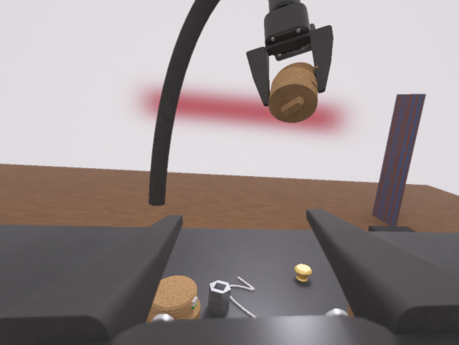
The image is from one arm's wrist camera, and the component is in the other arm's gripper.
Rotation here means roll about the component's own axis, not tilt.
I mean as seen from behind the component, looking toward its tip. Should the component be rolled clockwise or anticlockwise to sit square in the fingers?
Anticlockwise
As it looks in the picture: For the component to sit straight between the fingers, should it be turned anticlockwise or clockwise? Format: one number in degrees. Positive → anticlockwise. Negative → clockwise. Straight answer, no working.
-23.5
